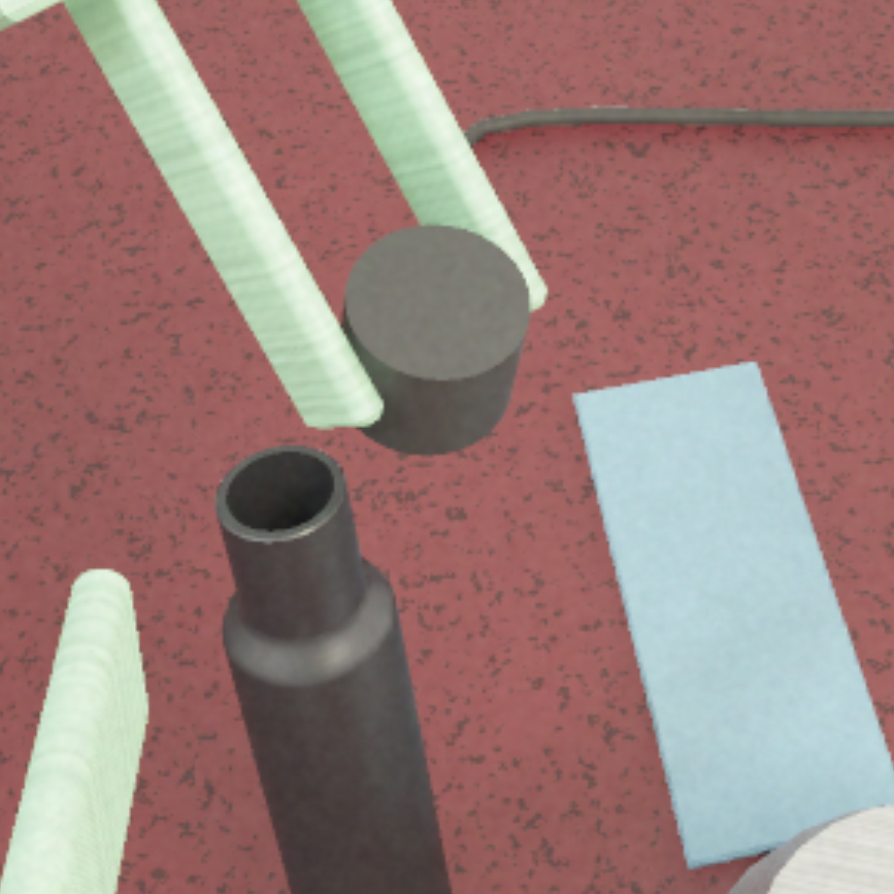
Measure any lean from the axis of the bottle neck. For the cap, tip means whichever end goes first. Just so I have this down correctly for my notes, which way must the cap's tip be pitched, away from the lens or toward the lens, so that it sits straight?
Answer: Toward

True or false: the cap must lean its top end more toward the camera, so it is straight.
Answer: False

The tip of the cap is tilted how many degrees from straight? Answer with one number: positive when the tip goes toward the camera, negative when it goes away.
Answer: -16°

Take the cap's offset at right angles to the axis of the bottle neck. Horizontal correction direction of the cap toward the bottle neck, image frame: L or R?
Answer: L

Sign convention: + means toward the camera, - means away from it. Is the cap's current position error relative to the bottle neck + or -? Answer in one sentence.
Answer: The error is -.

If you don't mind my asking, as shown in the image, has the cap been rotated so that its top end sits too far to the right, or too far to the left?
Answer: Its top end sits 9° too far to the right.
